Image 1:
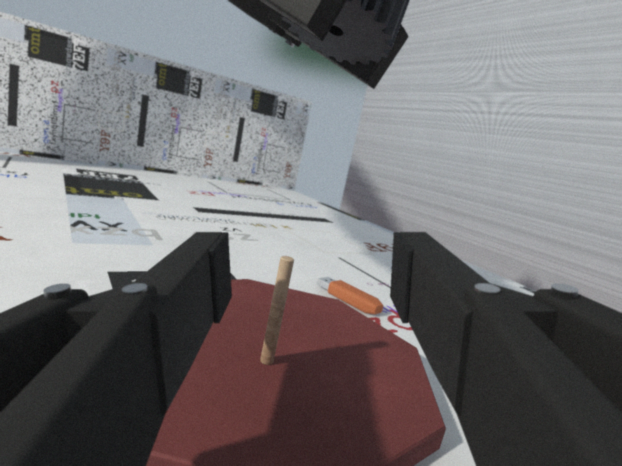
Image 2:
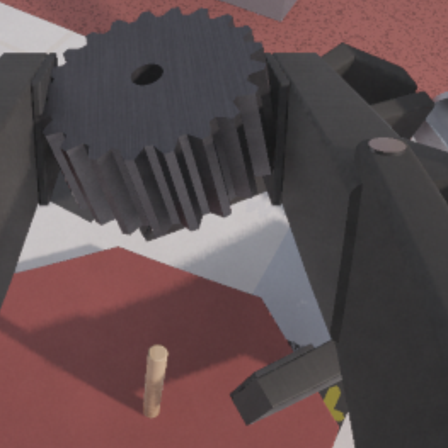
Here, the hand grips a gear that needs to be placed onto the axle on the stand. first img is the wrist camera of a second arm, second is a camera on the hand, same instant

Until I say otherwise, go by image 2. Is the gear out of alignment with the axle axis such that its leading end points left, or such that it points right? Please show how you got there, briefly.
Leading end at [172, 151]
10 mm back along its center line: [159, 112]
If it were straight, that would be at [175, 112]
The difference has a component of 16.5 px left
At about 5.66 px/mm, that's 16.5 / 5.66 = 2.9 mm
Its back end leans asin(2.9 / 10) = 17° that way, so its leading end points right
So: Right

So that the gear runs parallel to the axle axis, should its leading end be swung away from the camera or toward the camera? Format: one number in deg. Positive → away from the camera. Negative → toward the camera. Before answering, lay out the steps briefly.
Leading end at [172, 151]
10 mm back along its center line: [159, 112]
If it were straight, that would be at [175, 112]
The difference has a component of 0.1 px away from the camera
At about 3.8 px/mm, that's 0.1 / 3.8 = 0.0 mm
Its back end leans asin(0.0 / 10) = 0° that way
So: 0
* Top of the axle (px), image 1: [287, 257]
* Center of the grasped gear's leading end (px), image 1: [335, 30]
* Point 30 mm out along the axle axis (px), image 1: [303, 180]
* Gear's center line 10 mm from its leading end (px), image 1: [345, 3]
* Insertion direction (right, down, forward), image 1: [-0.20, 0.96, 0.21]
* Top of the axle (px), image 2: [157, 352]
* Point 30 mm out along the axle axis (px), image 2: [164, 297]
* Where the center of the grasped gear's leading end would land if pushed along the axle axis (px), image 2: [152, 352]
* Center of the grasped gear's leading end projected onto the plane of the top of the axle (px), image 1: [289, 257]
